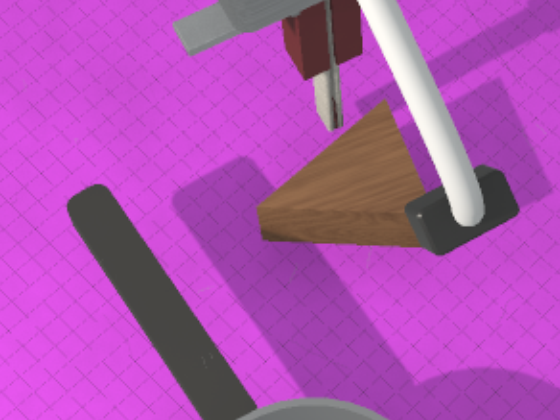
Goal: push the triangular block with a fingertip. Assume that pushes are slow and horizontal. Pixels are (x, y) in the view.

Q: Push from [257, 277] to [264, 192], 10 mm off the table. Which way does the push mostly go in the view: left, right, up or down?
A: up

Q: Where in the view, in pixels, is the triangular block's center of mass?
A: [360, 190]

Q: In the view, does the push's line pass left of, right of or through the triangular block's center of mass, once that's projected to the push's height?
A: Left of it

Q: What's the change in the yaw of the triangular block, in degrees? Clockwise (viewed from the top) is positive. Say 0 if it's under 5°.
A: 27
